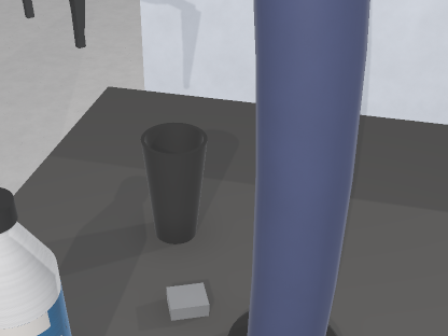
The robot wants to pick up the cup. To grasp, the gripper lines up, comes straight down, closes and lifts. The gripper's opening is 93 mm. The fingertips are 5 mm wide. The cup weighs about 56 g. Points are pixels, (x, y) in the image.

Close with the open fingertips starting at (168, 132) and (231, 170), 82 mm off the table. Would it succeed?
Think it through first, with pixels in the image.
Way in: clear.
The fingers overlap it by 26 mm from their tips.
They only catch its edge, so the first finger pushes it aside.
Answer: No
